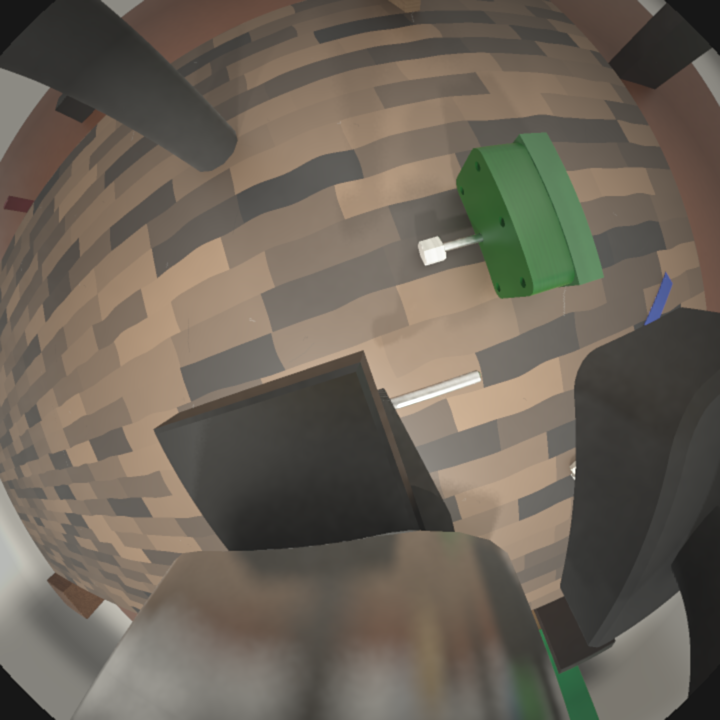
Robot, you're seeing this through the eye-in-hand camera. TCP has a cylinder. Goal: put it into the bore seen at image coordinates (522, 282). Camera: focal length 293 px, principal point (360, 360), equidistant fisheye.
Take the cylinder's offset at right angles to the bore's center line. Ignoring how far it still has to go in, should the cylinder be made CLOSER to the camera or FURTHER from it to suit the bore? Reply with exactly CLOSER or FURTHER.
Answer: FURTHER
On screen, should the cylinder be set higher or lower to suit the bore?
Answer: higher
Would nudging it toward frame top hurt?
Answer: No
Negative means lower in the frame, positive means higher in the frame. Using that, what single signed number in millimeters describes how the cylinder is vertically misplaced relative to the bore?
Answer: -39.2 mm
